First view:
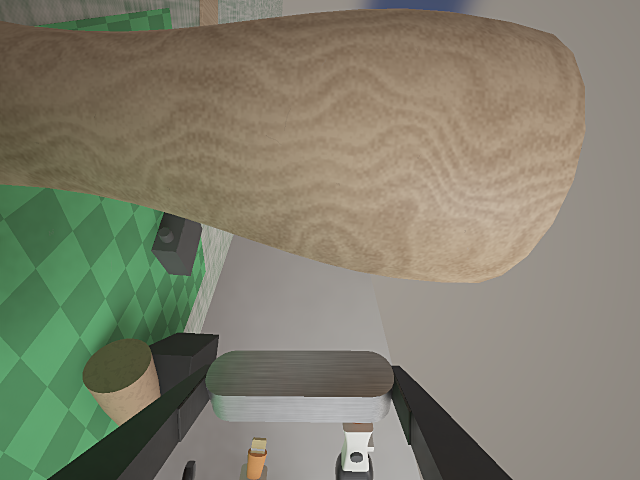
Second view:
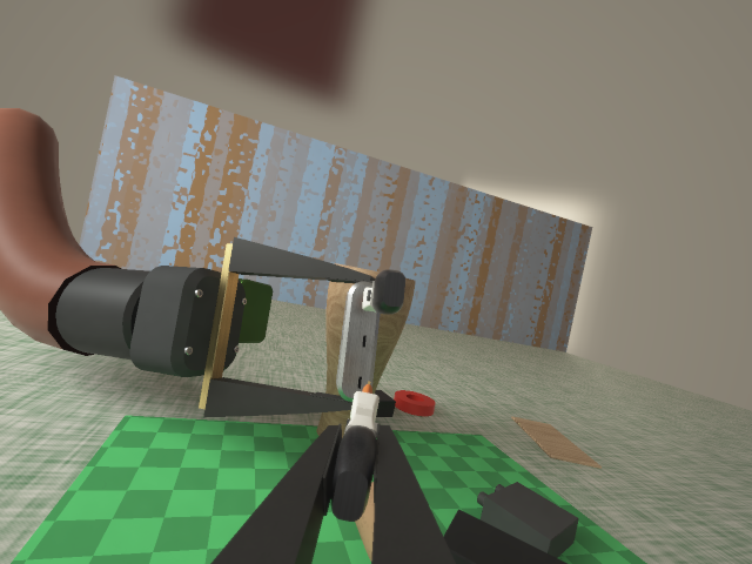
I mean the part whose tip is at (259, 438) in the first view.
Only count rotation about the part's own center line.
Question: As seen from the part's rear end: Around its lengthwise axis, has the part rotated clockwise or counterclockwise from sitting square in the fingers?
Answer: Clockwise
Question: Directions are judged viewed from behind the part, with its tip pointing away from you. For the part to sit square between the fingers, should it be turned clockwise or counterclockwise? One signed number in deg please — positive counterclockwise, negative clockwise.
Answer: 11
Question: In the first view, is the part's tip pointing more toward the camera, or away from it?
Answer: Toward
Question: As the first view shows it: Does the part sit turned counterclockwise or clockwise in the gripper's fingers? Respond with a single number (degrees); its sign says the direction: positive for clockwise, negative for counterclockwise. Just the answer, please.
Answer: -11
